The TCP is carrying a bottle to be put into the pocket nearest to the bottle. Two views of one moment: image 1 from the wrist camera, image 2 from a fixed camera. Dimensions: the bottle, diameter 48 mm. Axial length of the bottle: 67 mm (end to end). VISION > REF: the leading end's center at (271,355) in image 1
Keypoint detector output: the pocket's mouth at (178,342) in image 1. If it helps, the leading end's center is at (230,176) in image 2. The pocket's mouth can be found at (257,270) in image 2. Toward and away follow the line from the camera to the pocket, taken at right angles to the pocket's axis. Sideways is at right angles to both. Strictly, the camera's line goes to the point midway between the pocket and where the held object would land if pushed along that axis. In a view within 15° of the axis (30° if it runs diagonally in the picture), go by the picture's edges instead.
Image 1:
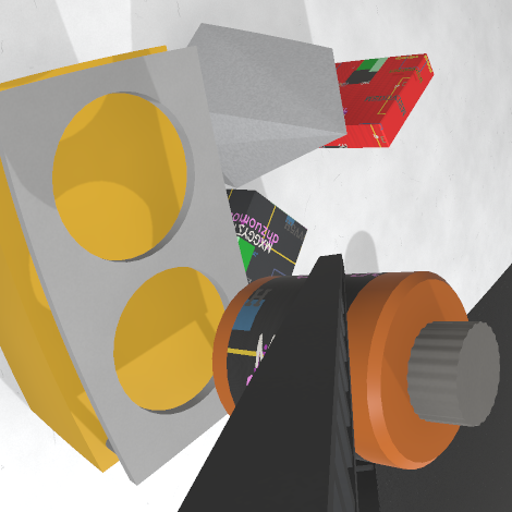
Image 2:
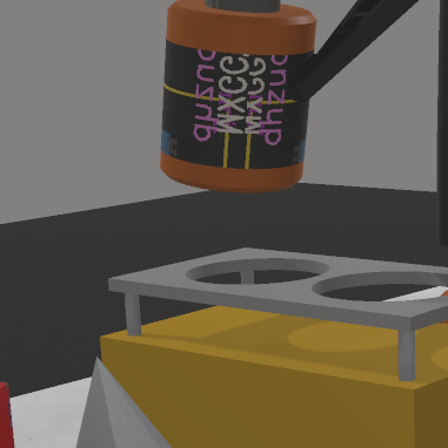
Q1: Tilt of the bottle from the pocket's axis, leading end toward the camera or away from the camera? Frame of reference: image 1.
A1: Away
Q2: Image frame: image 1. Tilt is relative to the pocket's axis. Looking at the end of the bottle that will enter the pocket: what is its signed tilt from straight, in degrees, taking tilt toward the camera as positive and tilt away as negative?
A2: -6°
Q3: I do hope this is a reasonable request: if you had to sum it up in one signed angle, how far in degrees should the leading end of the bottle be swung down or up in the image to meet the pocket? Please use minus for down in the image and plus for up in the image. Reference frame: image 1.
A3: +7°
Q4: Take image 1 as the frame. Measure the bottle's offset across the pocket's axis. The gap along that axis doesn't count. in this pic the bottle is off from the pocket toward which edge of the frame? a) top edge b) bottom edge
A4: a
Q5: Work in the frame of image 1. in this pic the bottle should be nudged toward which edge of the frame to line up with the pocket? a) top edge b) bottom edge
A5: b
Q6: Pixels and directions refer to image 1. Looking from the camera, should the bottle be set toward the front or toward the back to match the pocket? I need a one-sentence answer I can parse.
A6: It should be set toward the front.
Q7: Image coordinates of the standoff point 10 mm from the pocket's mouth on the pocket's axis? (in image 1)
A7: (197,349)
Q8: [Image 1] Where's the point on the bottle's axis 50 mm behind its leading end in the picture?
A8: (416,370)
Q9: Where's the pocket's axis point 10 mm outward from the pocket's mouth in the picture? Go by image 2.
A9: (255,242)
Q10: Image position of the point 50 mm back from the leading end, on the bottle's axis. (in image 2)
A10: (241,22)
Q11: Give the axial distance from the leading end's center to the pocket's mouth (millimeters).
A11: 33.6 mm
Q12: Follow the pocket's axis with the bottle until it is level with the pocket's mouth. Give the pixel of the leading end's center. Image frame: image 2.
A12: (235,274)
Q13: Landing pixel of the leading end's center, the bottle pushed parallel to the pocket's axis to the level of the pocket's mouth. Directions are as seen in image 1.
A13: (200,332)
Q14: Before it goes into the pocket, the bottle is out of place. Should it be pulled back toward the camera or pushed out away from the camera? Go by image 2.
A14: Pushed out
